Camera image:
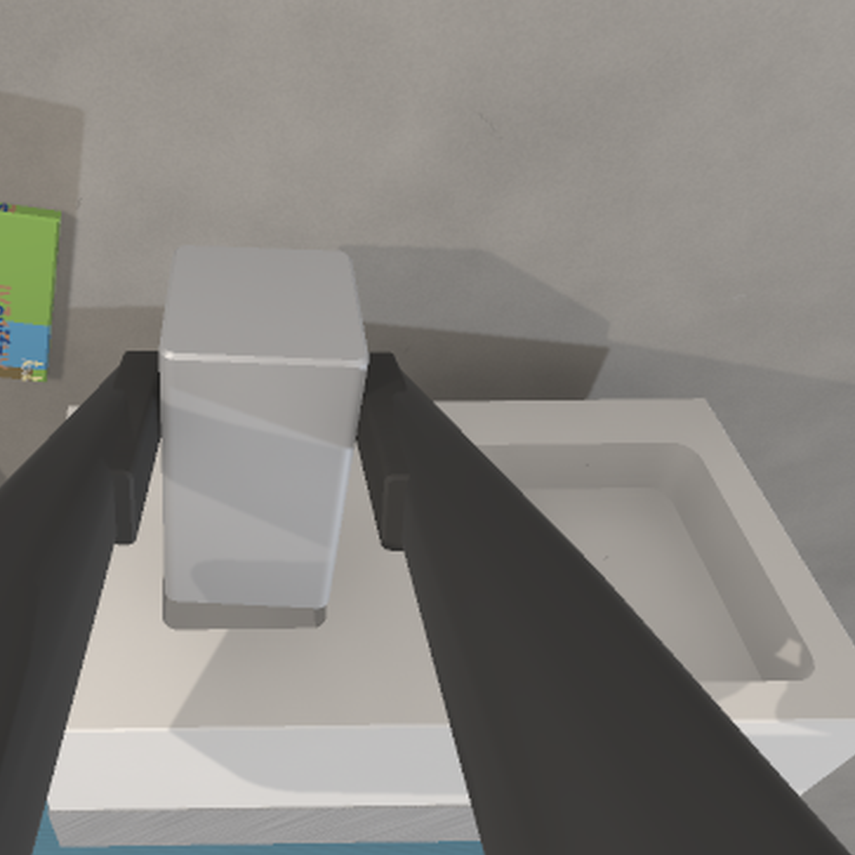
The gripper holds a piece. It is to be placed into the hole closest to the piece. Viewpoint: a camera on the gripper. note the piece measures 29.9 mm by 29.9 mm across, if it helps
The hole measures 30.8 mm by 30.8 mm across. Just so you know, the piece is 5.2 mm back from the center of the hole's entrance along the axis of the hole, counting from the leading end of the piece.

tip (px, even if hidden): (246, 539)
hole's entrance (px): (241, 554)
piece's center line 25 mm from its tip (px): (252, 448)
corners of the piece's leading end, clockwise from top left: (179, 479), (316, 486), (325, 607), (167, 599)
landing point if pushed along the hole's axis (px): (246, 553)
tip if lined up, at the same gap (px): (241, 539)
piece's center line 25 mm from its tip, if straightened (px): (251, 460)

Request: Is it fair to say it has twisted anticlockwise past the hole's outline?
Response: No

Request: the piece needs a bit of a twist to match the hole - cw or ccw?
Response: ccw

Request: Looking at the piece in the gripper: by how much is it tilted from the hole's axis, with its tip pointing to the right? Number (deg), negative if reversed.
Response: -0.6

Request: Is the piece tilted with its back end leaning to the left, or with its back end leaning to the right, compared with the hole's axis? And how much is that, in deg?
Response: 0.6° right

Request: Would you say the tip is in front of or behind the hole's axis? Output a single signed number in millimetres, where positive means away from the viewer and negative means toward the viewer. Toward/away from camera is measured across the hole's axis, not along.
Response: 0.2

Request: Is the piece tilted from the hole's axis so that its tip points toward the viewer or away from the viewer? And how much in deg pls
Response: 6.4° toward

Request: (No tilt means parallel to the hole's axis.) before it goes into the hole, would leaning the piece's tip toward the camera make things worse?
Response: yes
